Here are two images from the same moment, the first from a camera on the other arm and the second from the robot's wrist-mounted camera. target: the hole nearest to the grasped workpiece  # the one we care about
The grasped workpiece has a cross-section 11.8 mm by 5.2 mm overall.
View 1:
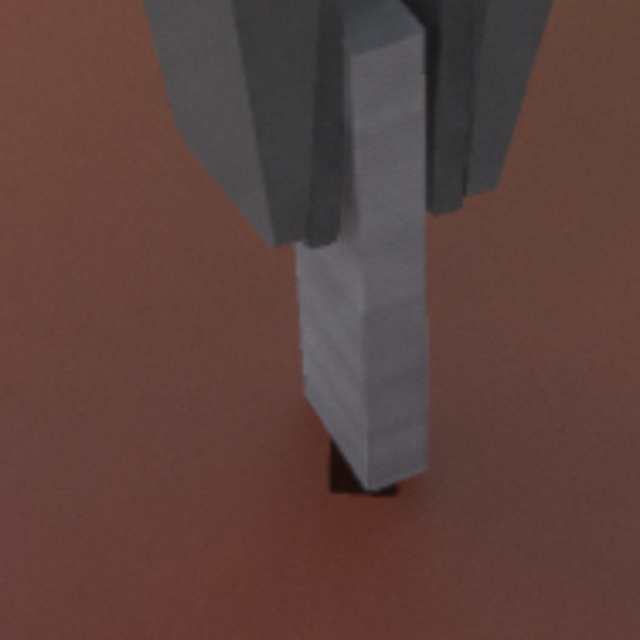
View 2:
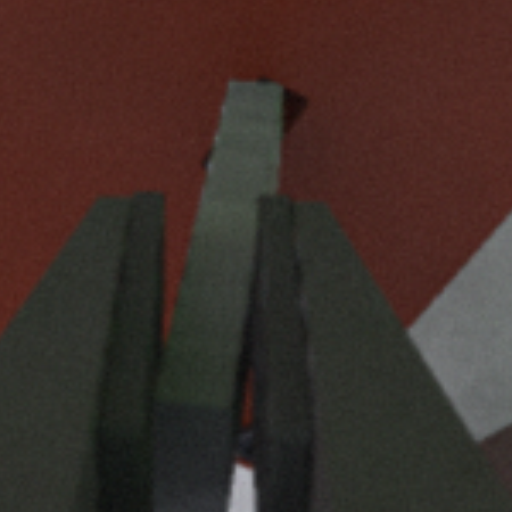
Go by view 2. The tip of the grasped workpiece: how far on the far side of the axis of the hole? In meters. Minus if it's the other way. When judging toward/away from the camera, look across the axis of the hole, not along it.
-0.0001
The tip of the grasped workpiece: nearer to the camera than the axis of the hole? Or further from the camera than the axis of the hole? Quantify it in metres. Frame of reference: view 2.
Nearer, 0.0001 m
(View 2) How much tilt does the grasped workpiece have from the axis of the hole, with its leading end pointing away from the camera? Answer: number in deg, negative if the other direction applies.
3
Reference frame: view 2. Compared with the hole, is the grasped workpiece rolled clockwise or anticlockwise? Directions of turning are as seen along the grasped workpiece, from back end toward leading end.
Anticlockwise
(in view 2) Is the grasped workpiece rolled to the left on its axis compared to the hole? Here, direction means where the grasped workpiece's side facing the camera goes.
Yes
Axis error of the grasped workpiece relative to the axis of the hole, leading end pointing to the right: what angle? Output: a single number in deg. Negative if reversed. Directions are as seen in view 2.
5
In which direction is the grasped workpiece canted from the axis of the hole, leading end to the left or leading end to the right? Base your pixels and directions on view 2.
Right
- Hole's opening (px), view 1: (365, 436)
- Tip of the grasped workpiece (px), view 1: (365, 429)
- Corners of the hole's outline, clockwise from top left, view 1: (333, 376), (402, 381), (399, 498), (327, 492)
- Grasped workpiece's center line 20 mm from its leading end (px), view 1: (357, 242)
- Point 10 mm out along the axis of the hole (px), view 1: (376, 348)
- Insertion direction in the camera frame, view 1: [-0.02, 0.67, 0.74]
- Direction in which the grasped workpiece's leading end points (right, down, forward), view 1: [0.09, 0.67, 0.73]
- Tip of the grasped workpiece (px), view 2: (253, 136)
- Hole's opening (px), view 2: (253, 133)
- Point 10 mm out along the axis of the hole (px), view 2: (252, 198)
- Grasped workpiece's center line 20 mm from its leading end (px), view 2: (228, 266)
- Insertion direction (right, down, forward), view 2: [0.02, -0.53, 0.85]
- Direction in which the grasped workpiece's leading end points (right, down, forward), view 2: [0.11, -0.48, 0.87]
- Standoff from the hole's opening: 0.0007 m
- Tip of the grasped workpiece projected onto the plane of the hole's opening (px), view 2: (253, 132)
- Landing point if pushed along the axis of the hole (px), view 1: (364, 435)
